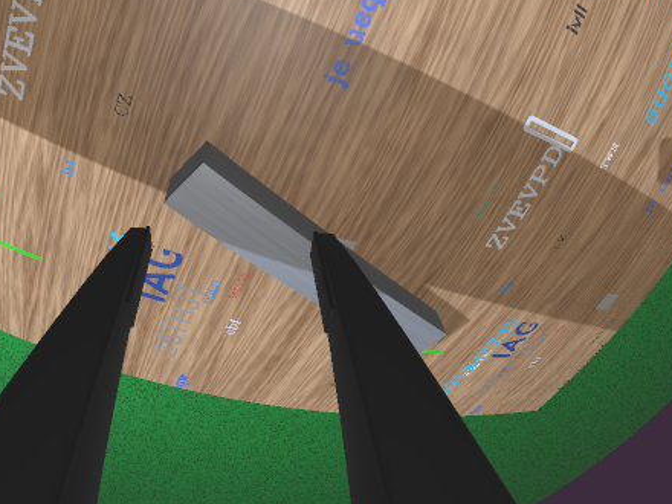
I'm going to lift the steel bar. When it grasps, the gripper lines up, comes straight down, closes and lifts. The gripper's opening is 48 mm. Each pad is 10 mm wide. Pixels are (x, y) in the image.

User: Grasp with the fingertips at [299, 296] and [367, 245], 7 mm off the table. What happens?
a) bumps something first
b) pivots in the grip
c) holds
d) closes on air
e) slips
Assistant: c
